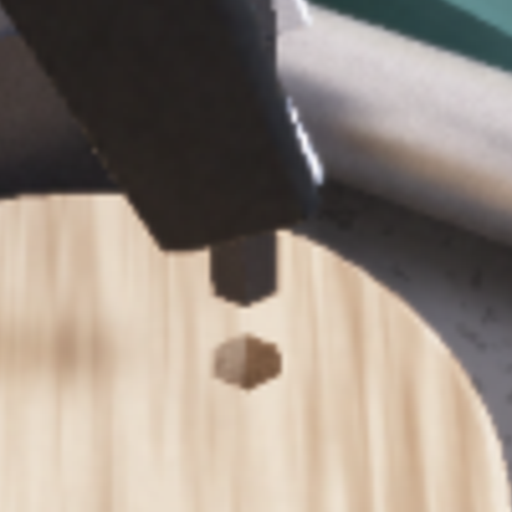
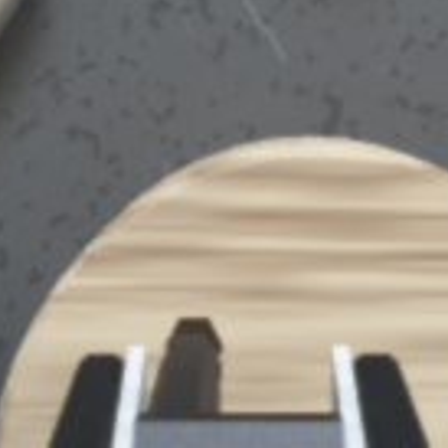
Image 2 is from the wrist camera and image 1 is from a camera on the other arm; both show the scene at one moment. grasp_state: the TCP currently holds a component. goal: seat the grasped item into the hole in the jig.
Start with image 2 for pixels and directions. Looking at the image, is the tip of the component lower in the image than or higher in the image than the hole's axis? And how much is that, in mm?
0 mm
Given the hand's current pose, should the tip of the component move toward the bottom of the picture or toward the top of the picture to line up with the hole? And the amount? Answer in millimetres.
0 mm
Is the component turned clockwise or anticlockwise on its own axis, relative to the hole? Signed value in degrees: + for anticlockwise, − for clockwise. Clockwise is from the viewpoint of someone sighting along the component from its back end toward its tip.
0
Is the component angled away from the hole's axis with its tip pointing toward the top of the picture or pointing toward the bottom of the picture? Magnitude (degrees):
0°
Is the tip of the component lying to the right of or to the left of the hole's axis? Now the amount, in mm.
0 mm
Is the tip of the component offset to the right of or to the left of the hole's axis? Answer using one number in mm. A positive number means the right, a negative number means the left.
0
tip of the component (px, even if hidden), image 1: (244, 283)
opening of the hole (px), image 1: (246, 361)
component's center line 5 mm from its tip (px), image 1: (243, 247)
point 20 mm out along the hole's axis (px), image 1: (241, 220)
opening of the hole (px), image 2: (193, 347)
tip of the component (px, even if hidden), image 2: (190, 363)
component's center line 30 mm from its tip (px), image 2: (181, 422)
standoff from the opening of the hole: 11 mm
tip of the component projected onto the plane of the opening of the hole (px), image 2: (193, 346)
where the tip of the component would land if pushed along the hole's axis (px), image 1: (247, 361)
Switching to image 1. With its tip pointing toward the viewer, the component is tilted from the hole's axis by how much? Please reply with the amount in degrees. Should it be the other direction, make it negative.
0
